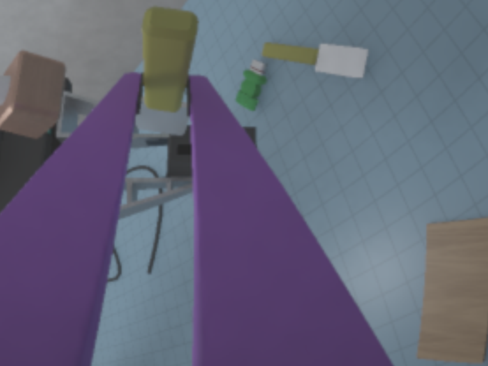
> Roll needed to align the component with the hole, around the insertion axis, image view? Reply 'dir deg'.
ccw 6

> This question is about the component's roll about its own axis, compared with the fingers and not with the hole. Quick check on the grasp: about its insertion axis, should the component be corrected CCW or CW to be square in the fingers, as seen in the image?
CCW

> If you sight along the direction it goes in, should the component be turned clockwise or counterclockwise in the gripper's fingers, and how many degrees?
Counterclockwise, 6 degrees

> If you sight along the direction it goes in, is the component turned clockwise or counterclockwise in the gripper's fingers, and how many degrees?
Clockwise, 6 degrees

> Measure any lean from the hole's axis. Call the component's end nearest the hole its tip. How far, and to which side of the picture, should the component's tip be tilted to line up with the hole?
2° to the right

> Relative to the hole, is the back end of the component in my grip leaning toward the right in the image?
Yes

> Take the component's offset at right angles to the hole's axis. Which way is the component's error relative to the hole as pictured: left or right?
Left

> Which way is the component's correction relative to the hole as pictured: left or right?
Right

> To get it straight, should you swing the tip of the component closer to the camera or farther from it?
closer

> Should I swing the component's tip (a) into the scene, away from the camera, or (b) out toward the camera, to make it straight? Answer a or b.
b
